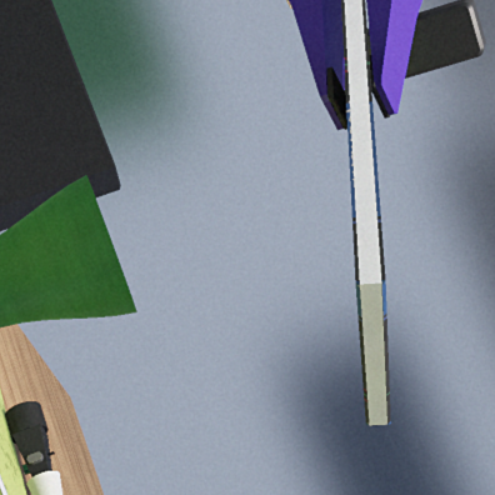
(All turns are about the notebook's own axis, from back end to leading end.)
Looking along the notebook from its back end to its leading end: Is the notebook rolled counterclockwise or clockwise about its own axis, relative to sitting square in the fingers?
Counterclockwise
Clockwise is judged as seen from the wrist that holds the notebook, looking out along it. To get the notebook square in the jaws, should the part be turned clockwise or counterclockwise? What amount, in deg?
Clockwise, 17 degrees
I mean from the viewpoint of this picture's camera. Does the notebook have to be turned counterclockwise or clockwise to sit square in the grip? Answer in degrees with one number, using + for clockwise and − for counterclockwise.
-17
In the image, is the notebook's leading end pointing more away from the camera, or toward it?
Toward
